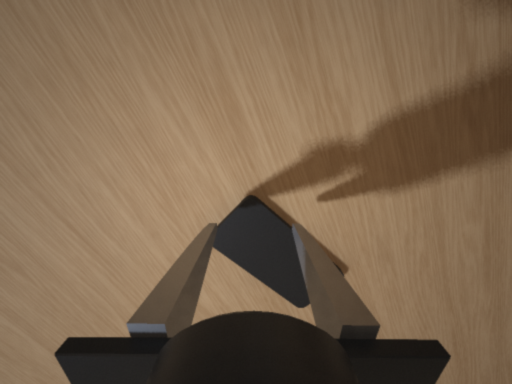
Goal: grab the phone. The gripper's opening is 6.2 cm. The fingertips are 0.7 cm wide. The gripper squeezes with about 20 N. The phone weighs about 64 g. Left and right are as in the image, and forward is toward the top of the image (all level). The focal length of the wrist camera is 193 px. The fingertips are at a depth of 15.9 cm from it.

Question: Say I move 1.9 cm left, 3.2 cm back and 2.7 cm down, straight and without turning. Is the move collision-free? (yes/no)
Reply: no
